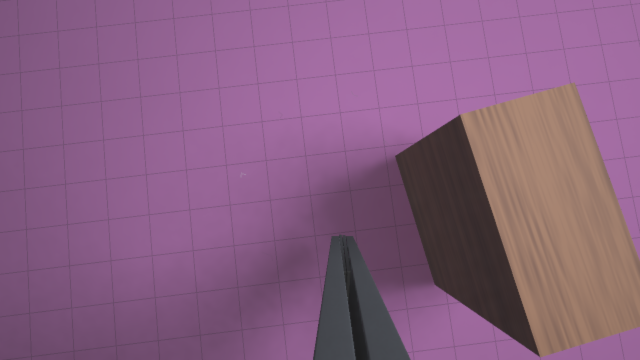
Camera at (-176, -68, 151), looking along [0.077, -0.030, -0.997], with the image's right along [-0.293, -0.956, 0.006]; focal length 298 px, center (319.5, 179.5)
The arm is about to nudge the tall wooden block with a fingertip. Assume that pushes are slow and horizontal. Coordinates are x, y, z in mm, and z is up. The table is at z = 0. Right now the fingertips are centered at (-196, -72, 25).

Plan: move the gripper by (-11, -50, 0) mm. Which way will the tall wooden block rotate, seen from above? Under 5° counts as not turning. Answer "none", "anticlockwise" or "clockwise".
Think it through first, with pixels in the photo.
The push goes from (341, 248) to (462, 238).
In the photo, it goes mostly right.
The center of mass is at (485, 211). Projected to the push's height, it's at (471, 211).
The push's line passes below the center of mass.
Pushing right, below the center of mass, turns it counterclockwise.
Answer: anticlockwise

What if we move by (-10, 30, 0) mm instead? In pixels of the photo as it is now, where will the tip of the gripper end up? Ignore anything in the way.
(278, 292)

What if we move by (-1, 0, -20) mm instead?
(338, 243)

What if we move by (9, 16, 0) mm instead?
(299, 239)
